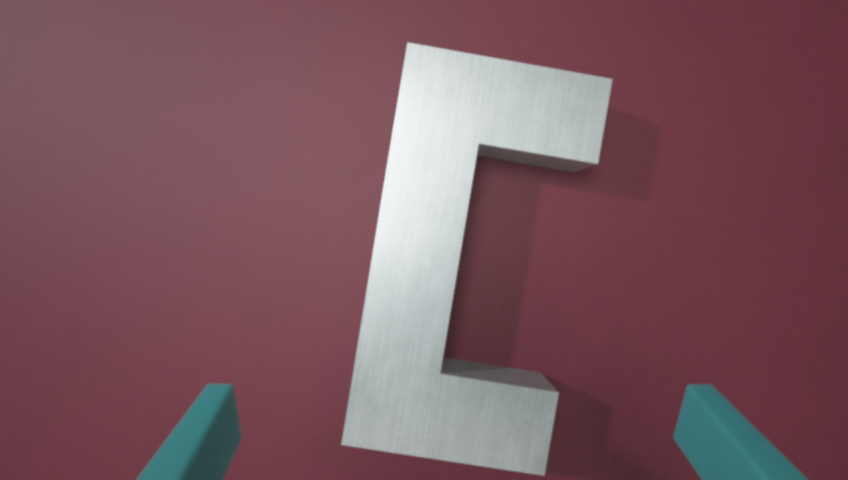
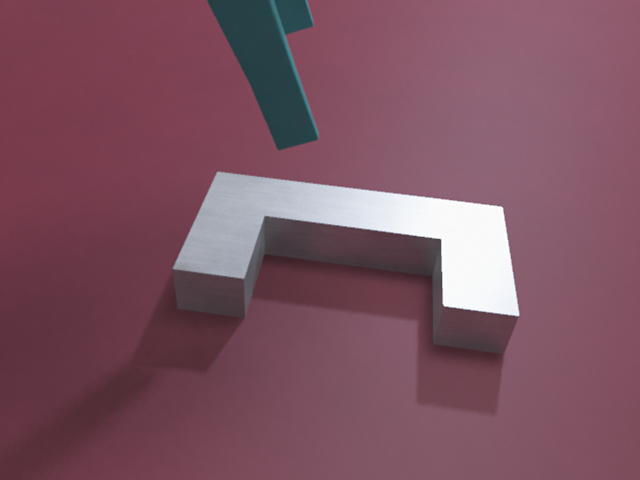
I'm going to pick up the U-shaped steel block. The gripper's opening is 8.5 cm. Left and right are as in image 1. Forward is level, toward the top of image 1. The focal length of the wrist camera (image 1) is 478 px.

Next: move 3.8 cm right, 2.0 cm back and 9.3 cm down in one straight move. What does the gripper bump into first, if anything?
The U-shaped steel block

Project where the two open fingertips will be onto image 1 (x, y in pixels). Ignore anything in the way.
(424, 371) and (641, 372)

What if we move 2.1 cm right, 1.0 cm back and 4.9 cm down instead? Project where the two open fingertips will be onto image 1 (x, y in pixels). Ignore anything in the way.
(372, 381) and (657, 382)

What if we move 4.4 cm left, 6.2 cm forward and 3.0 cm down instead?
(102, 120) and (443, 126)
